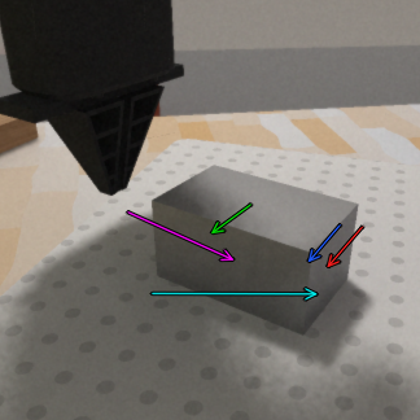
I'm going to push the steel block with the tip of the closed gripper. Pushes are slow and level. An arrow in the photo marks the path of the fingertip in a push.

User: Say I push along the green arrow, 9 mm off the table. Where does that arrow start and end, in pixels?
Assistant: From [250, 204] to [212, 232]

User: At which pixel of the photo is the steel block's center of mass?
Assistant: [254, 241]

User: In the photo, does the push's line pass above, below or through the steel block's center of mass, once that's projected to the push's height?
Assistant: Above it

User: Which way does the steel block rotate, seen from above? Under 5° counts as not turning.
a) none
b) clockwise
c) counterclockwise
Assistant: c
